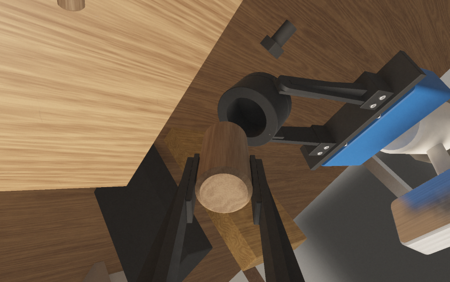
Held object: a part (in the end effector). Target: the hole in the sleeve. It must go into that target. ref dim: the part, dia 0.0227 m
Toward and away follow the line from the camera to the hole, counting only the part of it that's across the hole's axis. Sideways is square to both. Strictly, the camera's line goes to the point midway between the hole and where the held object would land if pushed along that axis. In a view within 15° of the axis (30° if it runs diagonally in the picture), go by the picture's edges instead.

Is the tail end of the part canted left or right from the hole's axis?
right

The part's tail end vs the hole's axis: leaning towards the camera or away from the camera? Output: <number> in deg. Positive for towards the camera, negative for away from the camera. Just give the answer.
+22

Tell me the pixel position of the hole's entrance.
(245, 118)

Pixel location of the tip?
(225, 139)

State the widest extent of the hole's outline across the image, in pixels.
44 px

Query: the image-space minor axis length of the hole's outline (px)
35 px

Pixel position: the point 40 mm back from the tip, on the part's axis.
(223, 185)

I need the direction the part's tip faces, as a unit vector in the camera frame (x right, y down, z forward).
[0.01, -0.46, 0.89]

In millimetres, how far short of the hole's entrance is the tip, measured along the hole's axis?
25.1 mm

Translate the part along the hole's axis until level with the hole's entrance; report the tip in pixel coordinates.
(245, 118)

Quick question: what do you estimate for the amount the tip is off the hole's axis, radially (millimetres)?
0.3 mm
